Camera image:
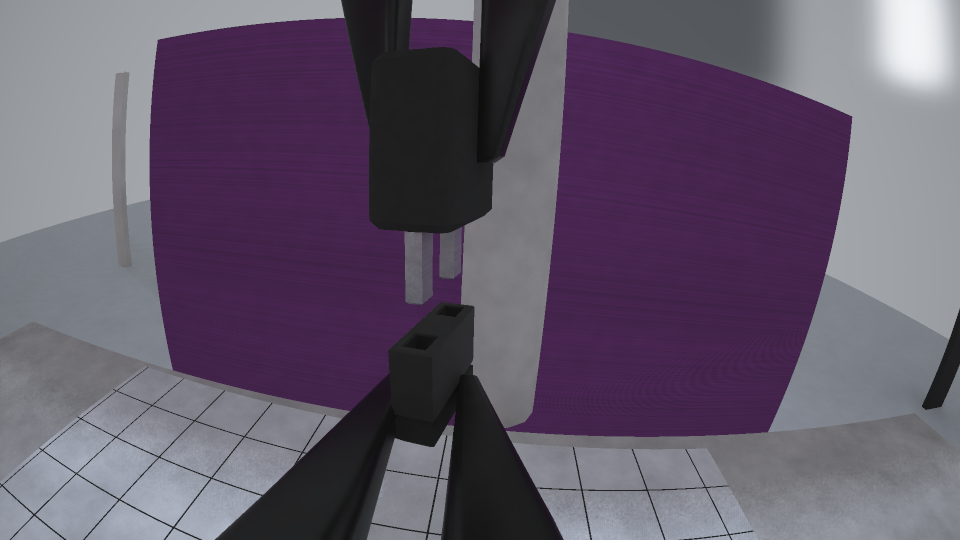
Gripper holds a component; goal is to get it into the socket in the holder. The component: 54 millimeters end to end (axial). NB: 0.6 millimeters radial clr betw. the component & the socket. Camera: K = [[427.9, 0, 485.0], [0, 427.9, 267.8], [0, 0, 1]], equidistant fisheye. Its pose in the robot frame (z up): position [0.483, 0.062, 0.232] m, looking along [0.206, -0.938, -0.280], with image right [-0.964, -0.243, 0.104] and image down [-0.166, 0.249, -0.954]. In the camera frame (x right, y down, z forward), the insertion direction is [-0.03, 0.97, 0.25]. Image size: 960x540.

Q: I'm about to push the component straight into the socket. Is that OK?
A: Yes. It's lined up and straight, so slide it straight in.
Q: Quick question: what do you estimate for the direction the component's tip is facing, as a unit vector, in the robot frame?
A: [-0.08, 0.01, -1.00]
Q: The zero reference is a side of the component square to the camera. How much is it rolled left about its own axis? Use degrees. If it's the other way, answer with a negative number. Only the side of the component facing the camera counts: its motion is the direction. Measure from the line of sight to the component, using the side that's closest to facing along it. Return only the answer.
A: 20
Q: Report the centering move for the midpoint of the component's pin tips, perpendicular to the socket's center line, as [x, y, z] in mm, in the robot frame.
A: [0.0, 0.0, 0.0]
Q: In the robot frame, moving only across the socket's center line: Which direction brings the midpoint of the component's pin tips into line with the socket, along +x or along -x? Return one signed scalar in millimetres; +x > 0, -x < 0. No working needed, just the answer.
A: 0
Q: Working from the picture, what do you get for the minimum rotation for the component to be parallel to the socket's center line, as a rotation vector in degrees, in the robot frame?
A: [0, 0, 0]
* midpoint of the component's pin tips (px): (436, 287)
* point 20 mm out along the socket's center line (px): (436, 247)
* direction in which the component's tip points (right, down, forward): [-0.03, 0.97, 0.25]
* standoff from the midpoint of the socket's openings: 10 mm
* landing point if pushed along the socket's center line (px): (436, 324)
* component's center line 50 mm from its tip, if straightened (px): (440, 81)
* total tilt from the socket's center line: 0°
